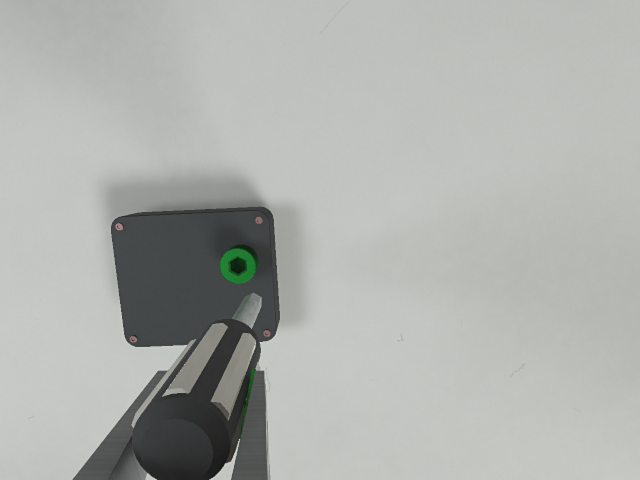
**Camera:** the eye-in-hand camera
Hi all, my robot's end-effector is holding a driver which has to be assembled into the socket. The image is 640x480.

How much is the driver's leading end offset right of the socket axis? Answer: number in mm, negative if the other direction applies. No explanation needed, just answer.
12.0
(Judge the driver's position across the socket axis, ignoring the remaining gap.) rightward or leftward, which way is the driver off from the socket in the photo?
rightward
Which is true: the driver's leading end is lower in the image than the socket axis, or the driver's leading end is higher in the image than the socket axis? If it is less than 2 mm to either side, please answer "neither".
Lower
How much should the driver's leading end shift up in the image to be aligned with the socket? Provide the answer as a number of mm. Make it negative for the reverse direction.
10.4
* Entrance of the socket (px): (237, 266)
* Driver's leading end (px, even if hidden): (253, 301)
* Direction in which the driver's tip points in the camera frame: [0.00, -0.16, 0.99]
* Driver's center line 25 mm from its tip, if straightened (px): (243, 320)
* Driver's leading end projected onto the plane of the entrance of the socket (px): (261, 285)
